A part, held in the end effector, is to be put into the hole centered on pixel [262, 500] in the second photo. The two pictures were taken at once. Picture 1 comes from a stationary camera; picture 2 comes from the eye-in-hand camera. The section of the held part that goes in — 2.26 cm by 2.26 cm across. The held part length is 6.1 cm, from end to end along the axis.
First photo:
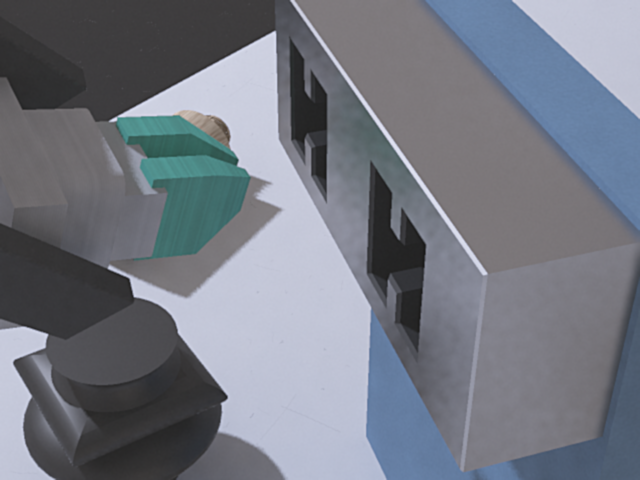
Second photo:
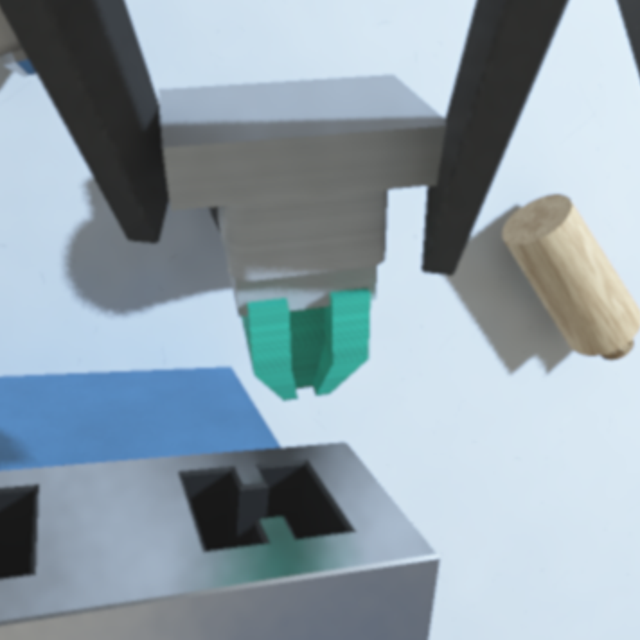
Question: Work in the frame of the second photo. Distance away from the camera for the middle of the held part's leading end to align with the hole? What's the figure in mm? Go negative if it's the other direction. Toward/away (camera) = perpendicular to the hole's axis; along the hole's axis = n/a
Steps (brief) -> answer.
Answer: The second photo: tip at (302, 383), hole at (262, 500)
The first photo: tip at (237, 181), hole at (307, 119)
Let g be the gap along the axis, d the offset away from the second photo's camera, and s the offset to the right in the second photo
s ≈ 6.1 mm
In the second photo it looks 24.3 mm out along the axis: 0.86 g + 0.51 d - 0.01 s = 24.3
In the first photo it looks 11.5 mm across the axis (down is positive): 0.63 d - 0.78 s = 11.5
Solving: g = 13.0 mm, d = 25.8 mm
Answer: -25.8

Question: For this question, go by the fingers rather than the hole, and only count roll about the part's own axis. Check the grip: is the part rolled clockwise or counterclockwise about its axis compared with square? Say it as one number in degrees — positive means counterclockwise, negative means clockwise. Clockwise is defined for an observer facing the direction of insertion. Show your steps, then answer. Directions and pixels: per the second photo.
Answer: Across its tip, its midline runs from (279, 386) to (325, 380)
Square in the fingers, that would run from (279, 382) to (325, 384)
So it's rolled about 18° counterclockwise
Answer: 18

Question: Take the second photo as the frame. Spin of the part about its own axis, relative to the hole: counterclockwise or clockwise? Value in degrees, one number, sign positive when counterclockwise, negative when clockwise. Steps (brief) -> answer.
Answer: Across its tip, its midline runs from (279, 386) to (325, 380)
Matched to the hole, that would run from (280, 388) to (324, 378)
So it's rolled about 7° clockwise
Answer: -7

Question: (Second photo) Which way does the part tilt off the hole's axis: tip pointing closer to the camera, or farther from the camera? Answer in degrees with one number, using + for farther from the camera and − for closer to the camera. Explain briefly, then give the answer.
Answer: If it were straight, the part would be seen about 68° from end-on
It's seen about 51° from end-on
Its rear end leans 68 - 51 = 17° closer to the camera, so its tip points farther from the camera
Answer: 17

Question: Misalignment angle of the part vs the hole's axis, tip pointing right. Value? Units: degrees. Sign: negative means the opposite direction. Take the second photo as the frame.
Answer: 6

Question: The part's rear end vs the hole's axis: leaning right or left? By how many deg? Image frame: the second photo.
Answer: Left, 6°

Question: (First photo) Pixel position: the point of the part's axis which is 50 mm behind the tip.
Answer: (25, 195)

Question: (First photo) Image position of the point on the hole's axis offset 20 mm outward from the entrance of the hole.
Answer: (217, 134)

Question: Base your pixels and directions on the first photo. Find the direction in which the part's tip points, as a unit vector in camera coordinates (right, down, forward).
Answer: [0.85, -0.09, 0.52]

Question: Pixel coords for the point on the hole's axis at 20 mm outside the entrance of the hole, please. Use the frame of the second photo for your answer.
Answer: (269, 398)

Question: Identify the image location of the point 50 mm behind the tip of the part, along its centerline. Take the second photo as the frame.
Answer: (296, 163)

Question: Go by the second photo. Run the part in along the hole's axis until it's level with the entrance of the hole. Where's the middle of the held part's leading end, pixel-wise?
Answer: (297, 439)

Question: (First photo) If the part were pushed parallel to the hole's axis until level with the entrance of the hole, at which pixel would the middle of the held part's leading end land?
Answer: (290, 171)
